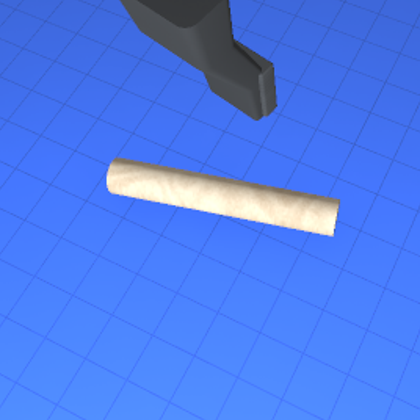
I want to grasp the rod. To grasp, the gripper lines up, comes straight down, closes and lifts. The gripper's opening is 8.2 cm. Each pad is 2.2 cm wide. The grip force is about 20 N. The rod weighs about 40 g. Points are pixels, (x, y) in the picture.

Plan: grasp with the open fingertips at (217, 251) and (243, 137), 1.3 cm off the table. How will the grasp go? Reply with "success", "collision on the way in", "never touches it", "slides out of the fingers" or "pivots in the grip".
success
